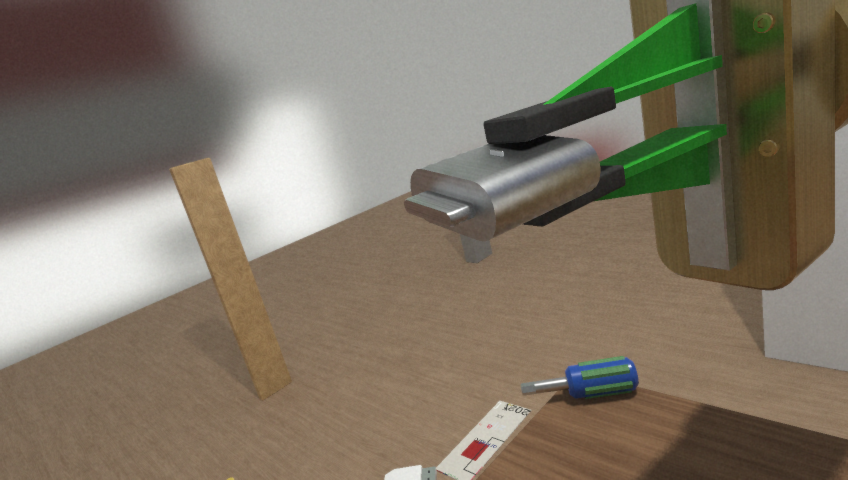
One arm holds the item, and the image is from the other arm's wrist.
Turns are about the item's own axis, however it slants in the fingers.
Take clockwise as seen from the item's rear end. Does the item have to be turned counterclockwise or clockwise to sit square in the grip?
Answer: clockwise

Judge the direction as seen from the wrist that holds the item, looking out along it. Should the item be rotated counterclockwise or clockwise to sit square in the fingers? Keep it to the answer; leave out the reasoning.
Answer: clockwise

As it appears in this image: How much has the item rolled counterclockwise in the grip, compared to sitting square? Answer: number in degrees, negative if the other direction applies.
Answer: -9

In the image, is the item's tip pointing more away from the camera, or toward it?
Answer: toward
